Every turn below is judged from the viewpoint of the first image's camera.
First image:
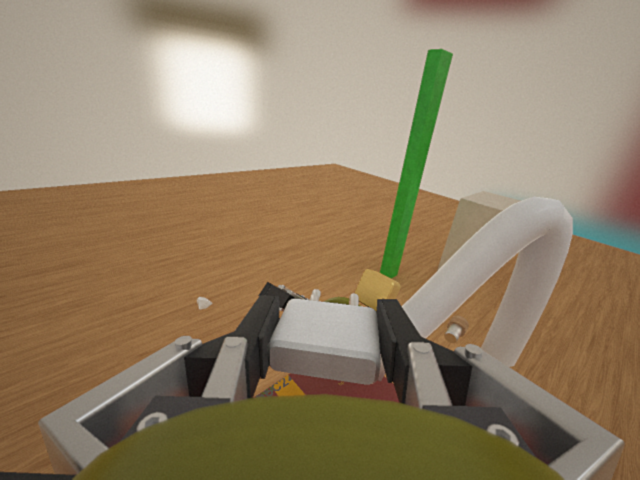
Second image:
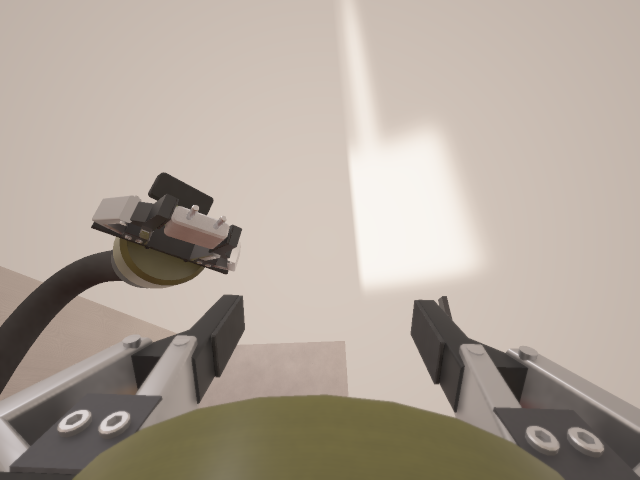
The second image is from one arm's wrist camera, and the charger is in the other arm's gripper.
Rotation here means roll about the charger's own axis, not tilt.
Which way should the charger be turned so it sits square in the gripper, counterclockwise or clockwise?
counterclockwise
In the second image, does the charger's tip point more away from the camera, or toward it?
toward
